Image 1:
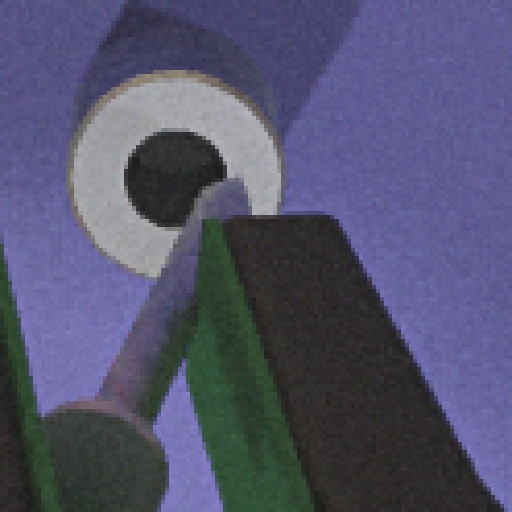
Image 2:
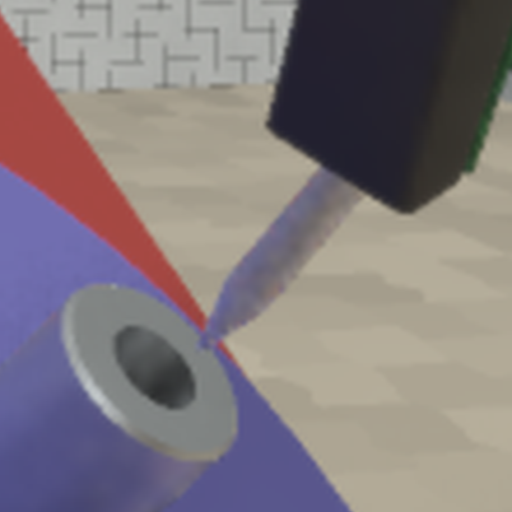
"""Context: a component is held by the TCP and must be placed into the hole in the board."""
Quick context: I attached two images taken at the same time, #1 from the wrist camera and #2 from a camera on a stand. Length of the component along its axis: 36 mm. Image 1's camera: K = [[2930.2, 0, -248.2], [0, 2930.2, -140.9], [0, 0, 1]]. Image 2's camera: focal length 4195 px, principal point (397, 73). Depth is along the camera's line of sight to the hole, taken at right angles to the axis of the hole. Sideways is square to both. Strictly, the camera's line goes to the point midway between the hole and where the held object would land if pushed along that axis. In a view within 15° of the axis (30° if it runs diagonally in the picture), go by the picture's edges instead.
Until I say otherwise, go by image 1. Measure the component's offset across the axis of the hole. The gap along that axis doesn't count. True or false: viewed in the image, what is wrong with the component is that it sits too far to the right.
True
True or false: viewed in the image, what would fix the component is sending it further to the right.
False
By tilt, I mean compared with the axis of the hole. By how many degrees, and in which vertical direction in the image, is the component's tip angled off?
6.8° up
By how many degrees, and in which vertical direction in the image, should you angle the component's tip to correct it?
6.8° down
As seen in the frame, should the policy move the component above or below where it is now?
Below
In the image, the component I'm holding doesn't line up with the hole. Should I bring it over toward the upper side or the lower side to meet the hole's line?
lower
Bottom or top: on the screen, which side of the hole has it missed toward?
top
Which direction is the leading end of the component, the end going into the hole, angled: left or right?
right
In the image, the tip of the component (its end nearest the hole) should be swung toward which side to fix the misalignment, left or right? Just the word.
left
